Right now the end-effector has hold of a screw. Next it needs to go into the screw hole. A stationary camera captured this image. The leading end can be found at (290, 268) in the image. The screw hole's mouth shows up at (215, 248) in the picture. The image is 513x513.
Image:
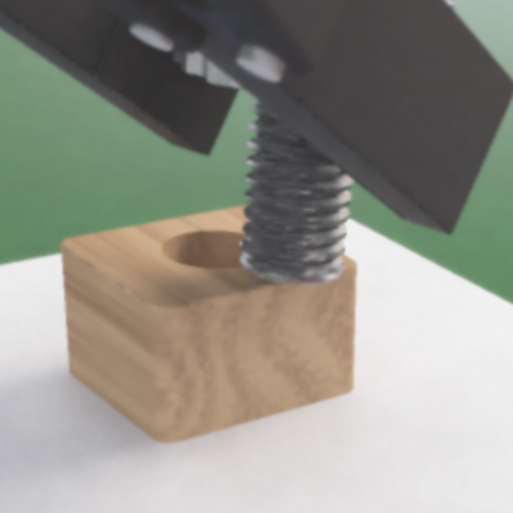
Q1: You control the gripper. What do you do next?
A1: Swing the screw's top 5 degrees left and 3 degrees to the near side, pivoting on its leading end. Shift the screw 11 mm left and 10 mm to the far side. Then push it straight in.

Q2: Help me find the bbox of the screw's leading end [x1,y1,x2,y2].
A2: [242, 253, 338, 285]

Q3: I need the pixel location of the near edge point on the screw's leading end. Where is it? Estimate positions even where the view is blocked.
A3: (292, 284)

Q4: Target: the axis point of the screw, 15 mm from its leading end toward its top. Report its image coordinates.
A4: (300, 171)

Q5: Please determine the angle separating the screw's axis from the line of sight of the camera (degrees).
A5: 72 degrees

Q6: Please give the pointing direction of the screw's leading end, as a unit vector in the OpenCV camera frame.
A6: [-0.16, 0.90, 0.41]

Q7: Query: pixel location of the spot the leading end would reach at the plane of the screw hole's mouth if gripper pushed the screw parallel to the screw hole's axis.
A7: (290, 275)
